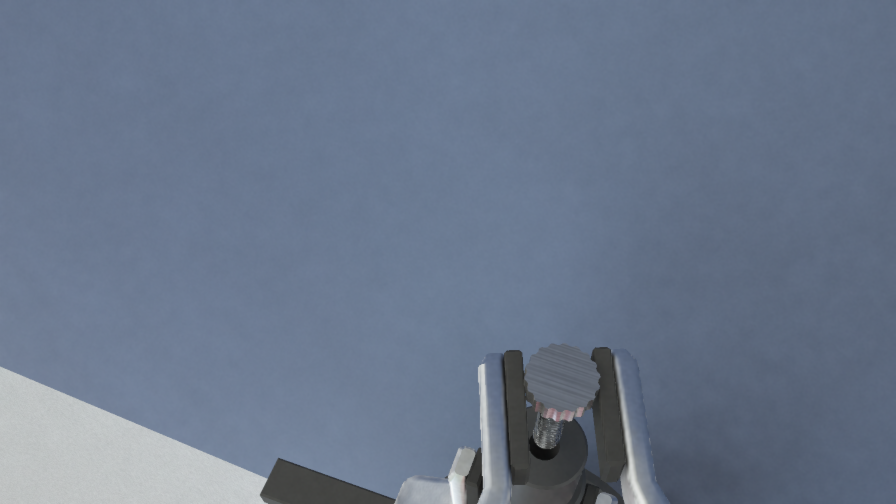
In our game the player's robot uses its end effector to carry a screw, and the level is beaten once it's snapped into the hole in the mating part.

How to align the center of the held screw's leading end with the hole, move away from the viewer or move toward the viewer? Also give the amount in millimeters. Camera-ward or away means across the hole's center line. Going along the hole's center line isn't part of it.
0.0 mm

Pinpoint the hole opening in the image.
(544, 445)

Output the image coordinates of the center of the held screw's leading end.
(546, 436)

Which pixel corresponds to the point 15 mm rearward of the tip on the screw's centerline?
(557, 394)

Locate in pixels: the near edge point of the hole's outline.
(540, 459)

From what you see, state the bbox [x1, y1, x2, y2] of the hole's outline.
[528, 430, 559, 460]

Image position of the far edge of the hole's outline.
(547, 431)

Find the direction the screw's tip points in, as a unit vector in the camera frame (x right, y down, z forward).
[0.00, 0.55, 0.84]

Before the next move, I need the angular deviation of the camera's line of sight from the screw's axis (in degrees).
22

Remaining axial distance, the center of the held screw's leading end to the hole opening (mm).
3.4 mm

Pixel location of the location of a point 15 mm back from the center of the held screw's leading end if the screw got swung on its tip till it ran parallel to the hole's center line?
(557, 394)

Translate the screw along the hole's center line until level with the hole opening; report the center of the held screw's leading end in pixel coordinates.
(544, 445)
